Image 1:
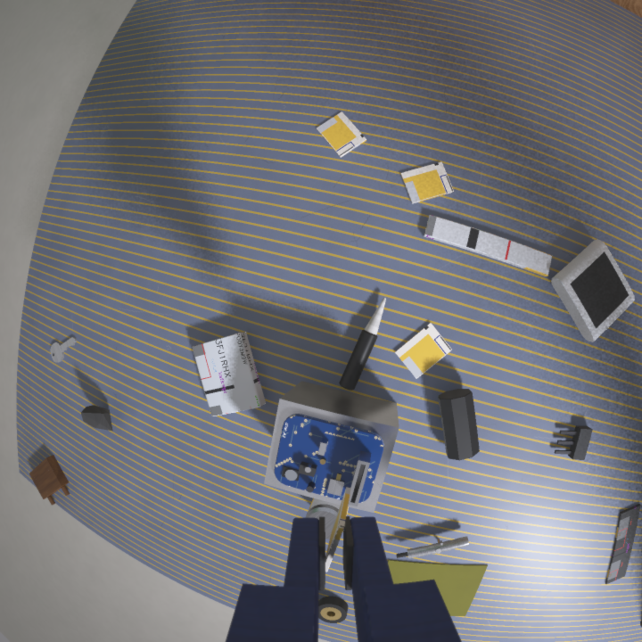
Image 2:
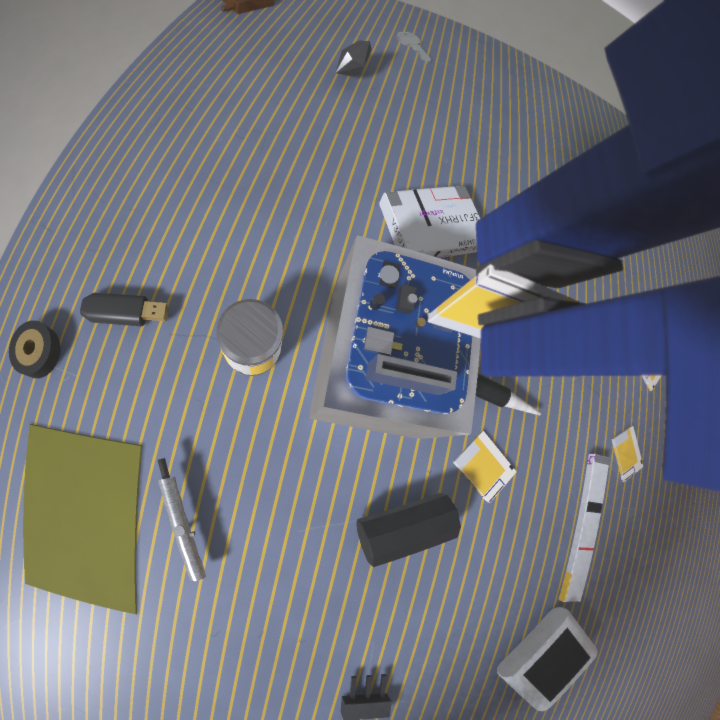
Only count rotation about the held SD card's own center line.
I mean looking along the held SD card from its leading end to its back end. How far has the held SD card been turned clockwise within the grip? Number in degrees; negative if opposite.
-14
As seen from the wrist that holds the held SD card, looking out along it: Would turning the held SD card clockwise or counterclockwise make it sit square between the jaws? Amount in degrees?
counterclockwise, 14 degrees
